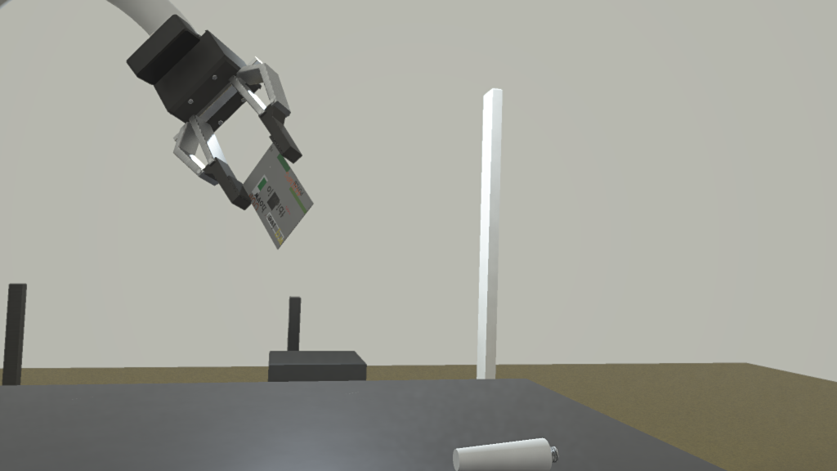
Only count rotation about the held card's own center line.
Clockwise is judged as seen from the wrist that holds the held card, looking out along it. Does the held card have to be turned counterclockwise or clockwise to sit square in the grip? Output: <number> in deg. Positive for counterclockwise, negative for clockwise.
14
